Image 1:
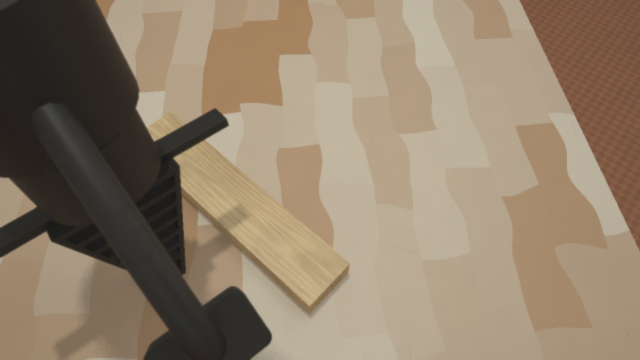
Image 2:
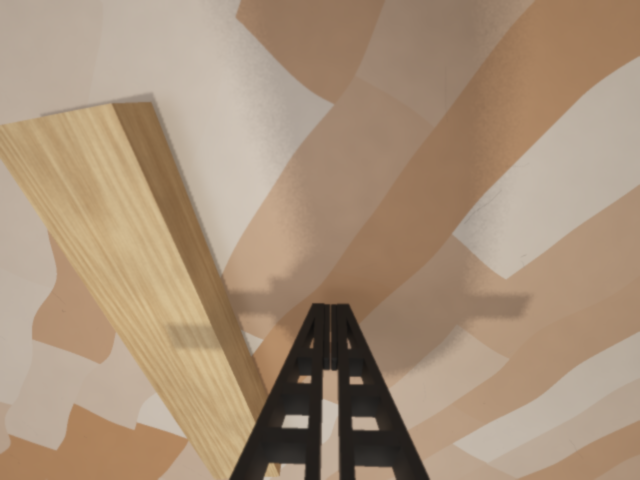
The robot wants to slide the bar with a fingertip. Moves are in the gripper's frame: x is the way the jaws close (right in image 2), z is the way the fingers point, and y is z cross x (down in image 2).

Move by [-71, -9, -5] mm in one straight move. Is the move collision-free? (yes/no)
no
